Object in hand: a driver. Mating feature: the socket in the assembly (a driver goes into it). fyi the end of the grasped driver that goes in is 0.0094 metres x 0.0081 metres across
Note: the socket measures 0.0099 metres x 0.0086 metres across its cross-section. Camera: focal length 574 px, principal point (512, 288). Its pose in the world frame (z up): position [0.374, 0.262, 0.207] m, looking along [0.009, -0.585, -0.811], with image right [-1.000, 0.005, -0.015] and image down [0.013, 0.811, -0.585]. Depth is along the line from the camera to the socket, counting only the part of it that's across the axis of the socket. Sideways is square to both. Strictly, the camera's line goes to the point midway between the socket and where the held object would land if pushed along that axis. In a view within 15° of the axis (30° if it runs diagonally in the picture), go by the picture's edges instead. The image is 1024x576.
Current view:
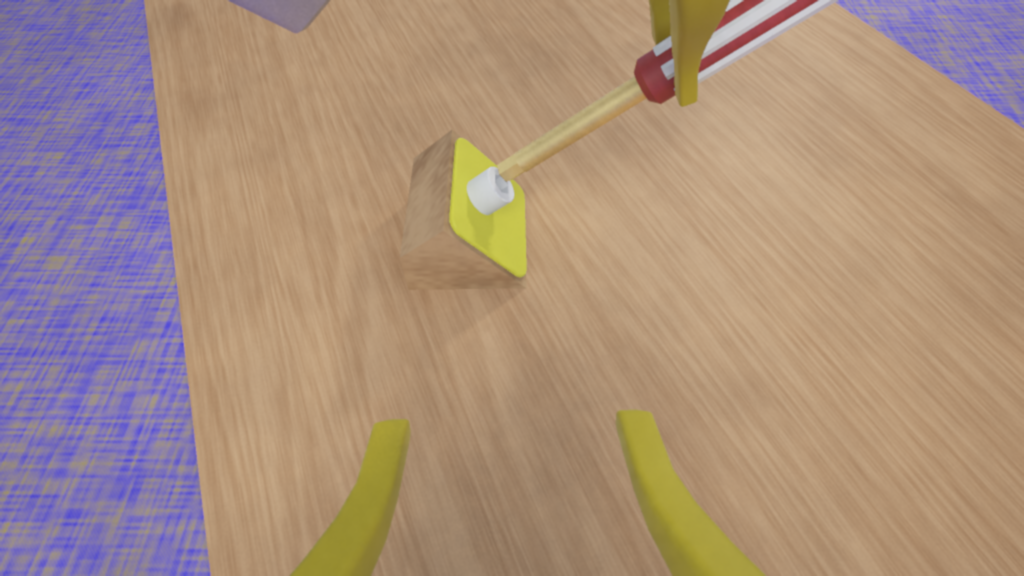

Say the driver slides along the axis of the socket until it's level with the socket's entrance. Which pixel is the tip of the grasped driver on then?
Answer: (501, 174)
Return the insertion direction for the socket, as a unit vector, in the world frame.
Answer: [0.77, 0.00, -0.64]
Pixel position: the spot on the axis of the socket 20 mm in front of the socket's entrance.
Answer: (538, 160)
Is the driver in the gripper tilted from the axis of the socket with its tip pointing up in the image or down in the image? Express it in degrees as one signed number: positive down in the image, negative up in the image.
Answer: -1.0
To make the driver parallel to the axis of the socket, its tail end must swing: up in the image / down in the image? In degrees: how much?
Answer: up, 1.0°
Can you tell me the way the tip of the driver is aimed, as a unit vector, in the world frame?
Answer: [0.80, 0.03, -0.60]
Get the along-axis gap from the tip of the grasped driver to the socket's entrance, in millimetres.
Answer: 1.0 mm
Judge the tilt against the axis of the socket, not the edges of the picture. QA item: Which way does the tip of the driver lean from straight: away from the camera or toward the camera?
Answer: The tip leans 3.1° toward the camera.
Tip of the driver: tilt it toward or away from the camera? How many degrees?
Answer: Away, 3.1°
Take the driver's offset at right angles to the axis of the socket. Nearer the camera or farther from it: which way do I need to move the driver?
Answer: Nearer the camera.
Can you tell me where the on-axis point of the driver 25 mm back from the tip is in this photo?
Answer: (550, 143)
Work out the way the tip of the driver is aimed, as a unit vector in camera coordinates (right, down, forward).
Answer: [-0.79, 0.39, 0.48]
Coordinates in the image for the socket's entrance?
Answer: (501, 184)
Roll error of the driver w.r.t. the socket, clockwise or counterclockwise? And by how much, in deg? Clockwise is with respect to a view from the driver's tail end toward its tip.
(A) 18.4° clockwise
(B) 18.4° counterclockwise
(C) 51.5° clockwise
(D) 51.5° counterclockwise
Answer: B
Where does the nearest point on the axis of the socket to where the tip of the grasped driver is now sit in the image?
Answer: (503, 182)
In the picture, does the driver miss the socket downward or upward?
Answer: It misses upward in the picture.
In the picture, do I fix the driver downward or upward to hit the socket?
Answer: Fix it downward in the picture.
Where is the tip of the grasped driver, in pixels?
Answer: (503, 173)
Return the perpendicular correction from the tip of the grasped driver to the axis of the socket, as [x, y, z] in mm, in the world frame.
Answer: [-0.1, 5.6, -0.2]
